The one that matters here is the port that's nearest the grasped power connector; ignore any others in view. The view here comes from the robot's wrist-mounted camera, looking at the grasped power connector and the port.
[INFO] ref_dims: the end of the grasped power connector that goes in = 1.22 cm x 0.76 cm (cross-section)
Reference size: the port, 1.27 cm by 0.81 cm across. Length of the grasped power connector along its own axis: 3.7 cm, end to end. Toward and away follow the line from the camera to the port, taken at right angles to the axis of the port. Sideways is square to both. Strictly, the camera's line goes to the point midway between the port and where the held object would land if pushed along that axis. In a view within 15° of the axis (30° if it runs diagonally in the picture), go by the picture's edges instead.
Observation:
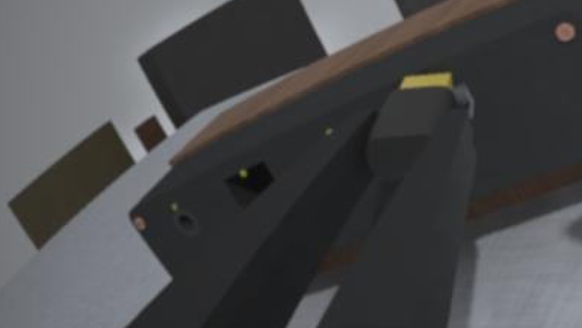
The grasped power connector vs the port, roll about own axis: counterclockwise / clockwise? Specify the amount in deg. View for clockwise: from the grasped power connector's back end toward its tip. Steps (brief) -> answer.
Across its tip, its midline runs from (407, 90) to (452, 86)
Matched to the port, that would run from (410, 96) to (450, 79)
So it's rolled about 19° clockwise
So: 19 degrees clockwise
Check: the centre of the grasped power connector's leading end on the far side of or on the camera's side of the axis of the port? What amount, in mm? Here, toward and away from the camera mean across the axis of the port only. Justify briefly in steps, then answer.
Tip at (430, 88), port at (448, 108)
Gap along the axis ≈ 1.5 mm
Pushed straight in, it lands at (431, 86)
Its miss has a component of 11.8 px towards the camera
Scale that way ≈ 3.42 px/mm
Offset = 11.8 / 3.42 = 3.5 mm
So: 3.5 mm to the camera's side
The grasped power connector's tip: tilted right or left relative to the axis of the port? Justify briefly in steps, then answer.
Tip at (430, 88)
30 mm back along its center line: (408, 142)
If it were straight, that would be at (402, 139)
The difference has a component of 7.4 px right
At about 4.51 px/mm, that's 7.4 / 4.51 = 1.6 mm
Its back end leans asin(1.6 / 30) = 3° that way, so its tip points left
So: left
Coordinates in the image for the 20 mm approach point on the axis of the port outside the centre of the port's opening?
(433, 141)
